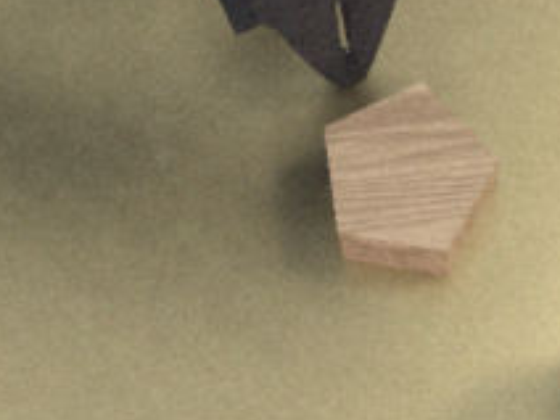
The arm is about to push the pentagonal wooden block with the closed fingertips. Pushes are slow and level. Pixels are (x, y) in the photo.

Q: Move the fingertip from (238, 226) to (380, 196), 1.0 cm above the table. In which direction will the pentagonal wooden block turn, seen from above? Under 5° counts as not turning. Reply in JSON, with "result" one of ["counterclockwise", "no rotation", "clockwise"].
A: {"result": "no rotation"}
